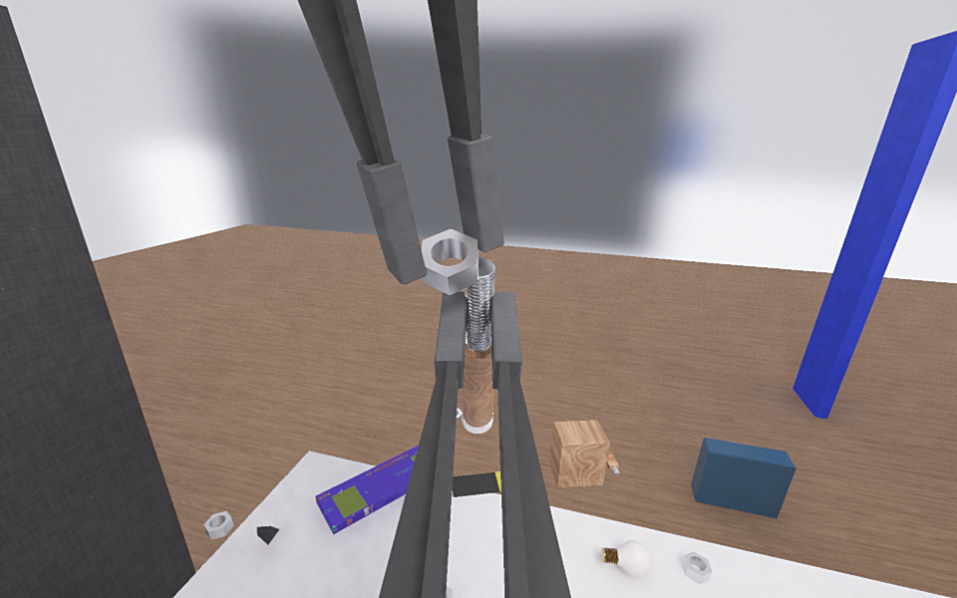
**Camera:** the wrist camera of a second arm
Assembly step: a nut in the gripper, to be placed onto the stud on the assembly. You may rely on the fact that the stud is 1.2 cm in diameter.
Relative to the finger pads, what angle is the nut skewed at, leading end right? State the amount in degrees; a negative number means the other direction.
4
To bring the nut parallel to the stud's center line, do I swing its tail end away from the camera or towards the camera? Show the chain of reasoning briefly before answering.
If it were straight, the nut would be seen about 48° from end-on
It's seen about 40° from end-on
Its tail end leans 48 - 40 = 8° towards the camera, so its leading end points away from the camera
Answer: away
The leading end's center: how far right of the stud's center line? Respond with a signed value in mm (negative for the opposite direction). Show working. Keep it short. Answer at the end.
Leading end at [451, 271], stud at [479, 266]
Gap along the axis ≈ 1.6 mm
Pushed straight on, it lands at [451, 274]
Its miss has a component of 28.1 px left
Scale that way ≈ 2.72 px/mm
Offset = 28.1 / 2.72 = 10.3 mm
Answer: -10.3
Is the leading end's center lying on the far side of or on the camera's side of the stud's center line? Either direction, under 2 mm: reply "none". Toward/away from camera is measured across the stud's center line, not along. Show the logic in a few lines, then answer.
Leading end at [451, 271], stud at [479, 266]
Gap along the axis ≈ 1.6 mm
Pushed straight on, it lands at [451, 274]
Its miss has a component of 7.0 px towards the camera
Scale that way ≈ 1.84 px/mm
Offset = 7.0 / 1.84 = 3.8 mm
Answer: camera's side
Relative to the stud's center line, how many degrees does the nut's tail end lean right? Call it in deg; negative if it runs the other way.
-2
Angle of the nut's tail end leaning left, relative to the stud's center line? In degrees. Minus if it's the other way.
2
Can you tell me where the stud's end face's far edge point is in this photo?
[478, 256]
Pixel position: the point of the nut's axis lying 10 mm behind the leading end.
[449, 252]
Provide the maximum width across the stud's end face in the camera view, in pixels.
31
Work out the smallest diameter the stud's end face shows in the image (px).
21
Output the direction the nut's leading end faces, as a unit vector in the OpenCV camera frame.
[0.02, 0.59, 0.81]
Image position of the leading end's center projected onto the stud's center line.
[479, 263]
